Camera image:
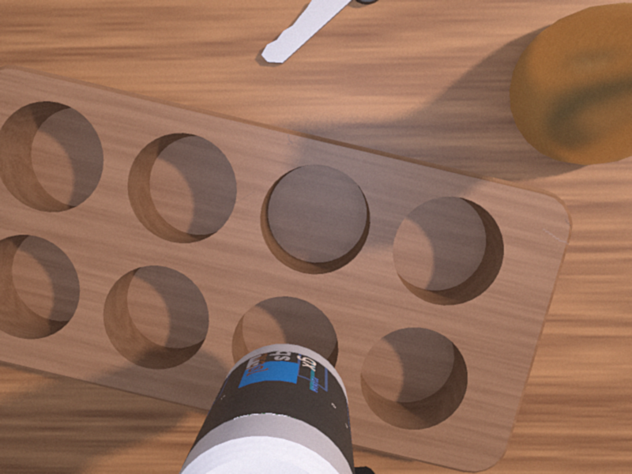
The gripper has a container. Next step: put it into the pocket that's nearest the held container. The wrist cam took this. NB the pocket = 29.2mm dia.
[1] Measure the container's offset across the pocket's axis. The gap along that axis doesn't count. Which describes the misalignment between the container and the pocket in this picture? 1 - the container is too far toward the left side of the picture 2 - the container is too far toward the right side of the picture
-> 2

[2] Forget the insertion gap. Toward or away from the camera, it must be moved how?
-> Toward the camera

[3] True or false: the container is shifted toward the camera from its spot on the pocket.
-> False

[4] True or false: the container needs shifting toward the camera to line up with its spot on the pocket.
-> True
